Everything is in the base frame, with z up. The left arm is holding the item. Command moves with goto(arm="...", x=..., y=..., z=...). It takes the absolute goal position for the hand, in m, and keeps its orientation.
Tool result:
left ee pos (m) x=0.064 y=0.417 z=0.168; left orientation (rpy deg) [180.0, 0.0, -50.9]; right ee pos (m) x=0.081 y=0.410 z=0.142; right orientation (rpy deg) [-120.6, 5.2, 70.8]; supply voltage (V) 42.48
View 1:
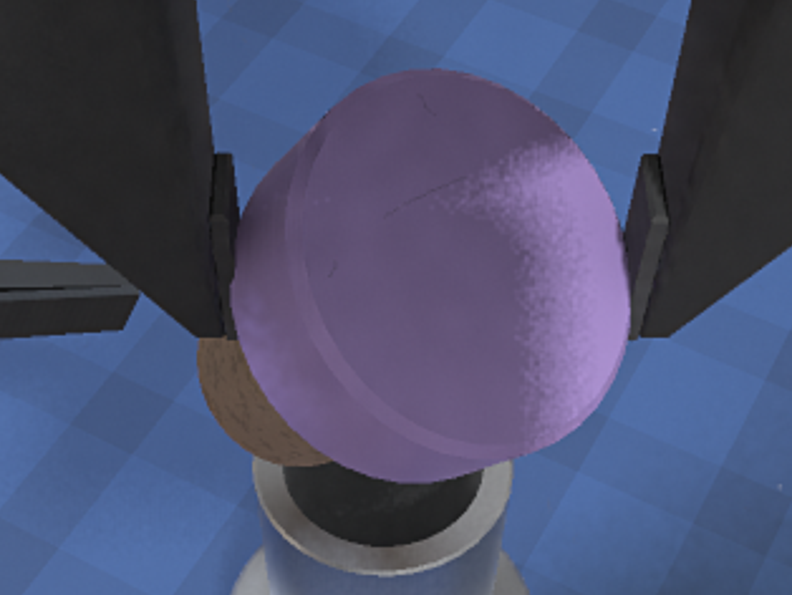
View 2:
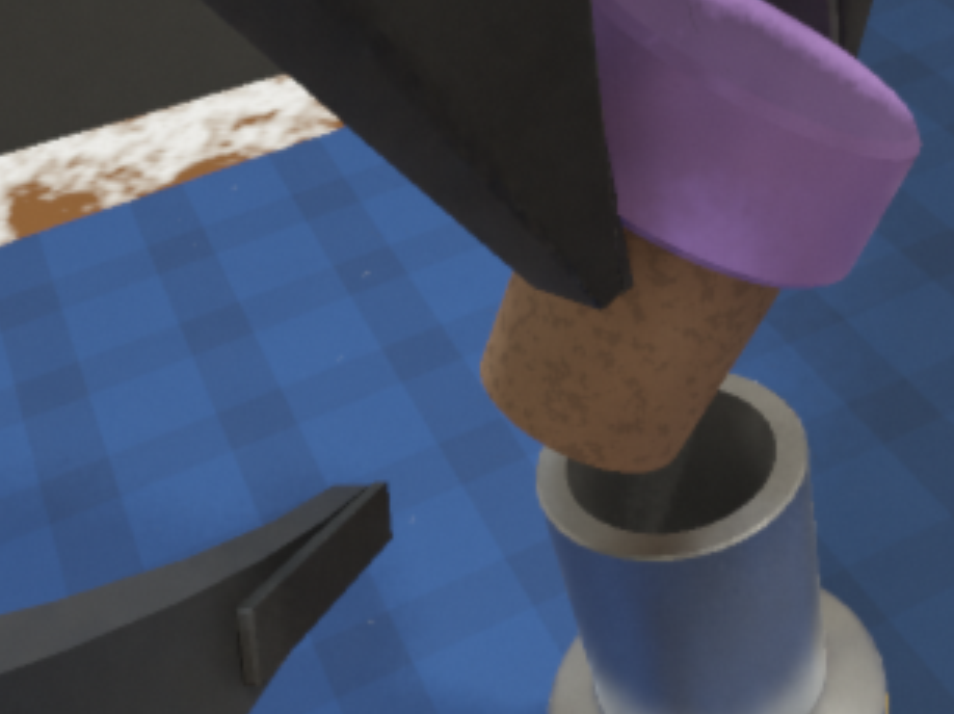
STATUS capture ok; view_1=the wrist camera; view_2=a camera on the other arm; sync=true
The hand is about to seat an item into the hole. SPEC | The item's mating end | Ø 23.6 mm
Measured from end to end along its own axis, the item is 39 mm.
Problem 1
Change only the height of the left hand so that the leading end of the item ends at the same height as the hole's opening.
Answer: goto(arm="left", x=0.064, y=0.417, z=0.152)

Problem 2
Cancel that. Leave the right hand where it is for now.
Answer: goto(arm="right", x=0.081, y=0.410, z=0.142)
